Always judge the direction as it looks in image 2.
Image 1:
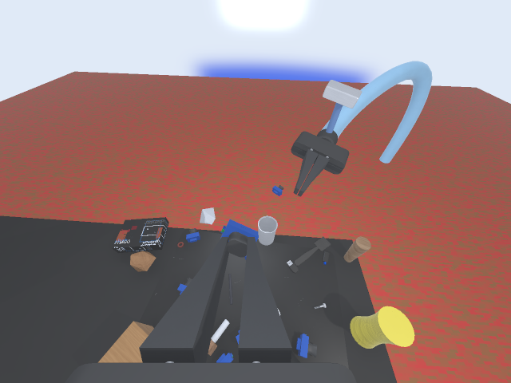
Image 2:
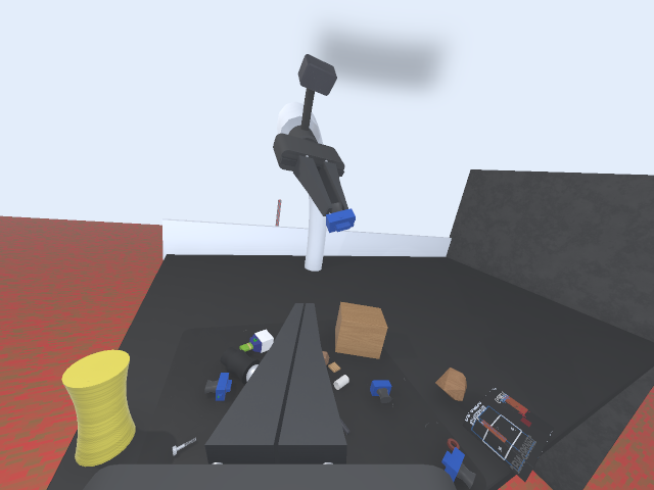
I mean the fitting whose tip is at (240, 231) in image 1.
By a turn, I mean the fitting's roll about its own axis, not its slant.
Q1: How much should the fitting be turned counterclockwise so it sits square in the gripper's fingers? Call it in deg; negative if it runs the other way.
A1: -26
